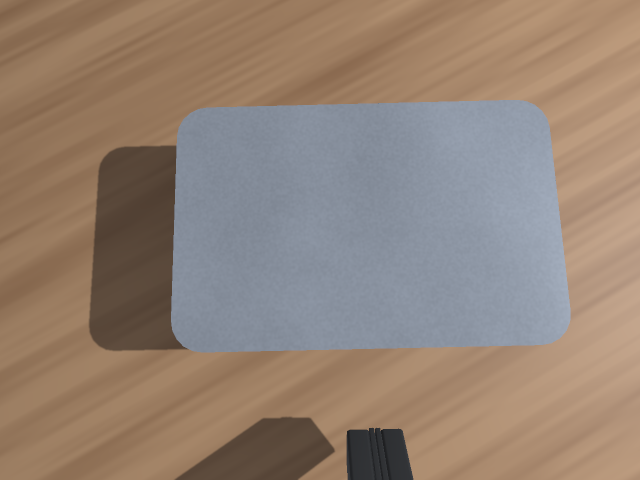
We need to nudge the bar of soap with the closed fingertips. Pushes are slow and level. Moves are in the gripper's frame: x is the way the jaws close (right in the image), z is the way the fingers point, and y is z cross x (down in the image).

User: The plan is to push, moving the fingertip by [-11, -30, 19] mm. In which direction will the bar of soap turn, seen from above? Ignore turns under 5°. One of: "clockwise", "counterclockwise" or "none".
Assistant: clockwise
